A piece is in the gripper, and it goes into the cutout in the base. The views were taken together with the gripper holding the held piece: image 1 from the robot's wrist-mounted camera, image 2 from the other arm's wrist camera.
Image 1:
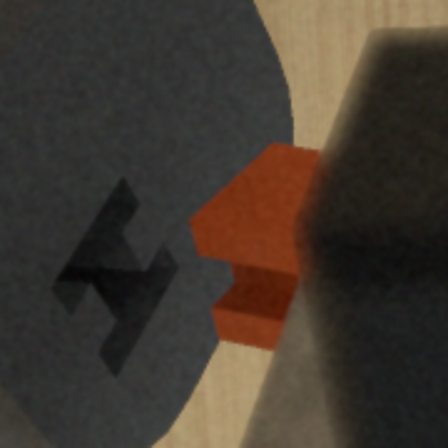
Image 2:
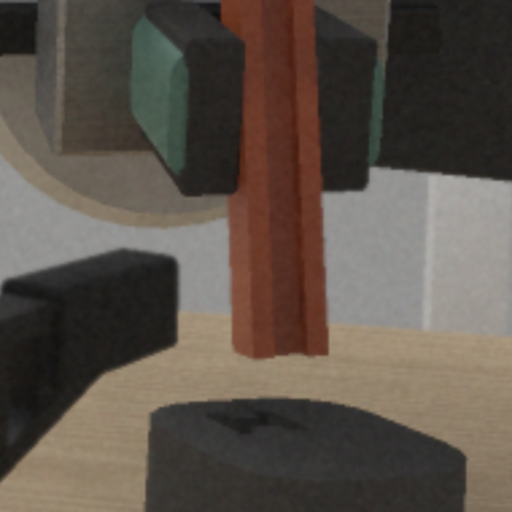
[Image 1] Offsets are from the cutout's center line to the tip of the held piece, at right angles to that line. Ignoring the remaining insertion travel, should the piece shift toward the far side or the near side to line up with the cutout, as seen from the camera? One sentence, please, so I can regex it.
It should shift toward the near side.

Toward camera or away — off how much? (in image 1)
0.7 mm away from the camera.

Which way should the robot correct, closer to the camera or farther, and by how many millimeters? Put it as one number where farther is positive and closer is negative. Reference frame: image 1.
-0.7 mm

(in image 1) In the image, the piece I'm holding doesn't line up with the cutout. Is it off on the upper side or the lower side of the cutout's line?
upper

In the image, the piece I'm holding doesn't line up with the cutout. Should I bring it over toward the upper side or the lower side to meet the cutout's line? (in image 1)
lower

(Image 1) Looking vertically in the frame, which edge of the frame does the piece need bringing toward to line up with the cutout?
The bottom edge

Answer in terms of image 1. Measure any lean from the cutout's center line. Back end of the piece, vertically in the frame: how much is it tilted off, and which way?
6.2°, down

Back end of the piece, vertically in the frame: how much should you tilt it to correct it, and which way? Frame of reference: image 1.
6.2°, up

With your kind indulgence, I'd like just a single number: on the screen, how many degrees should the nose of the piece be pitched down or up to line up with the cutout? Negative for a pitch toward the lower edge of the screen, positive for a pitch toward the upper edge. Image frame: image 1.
-6.2°

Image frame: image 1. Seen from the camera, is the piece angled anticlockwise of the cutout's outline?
No
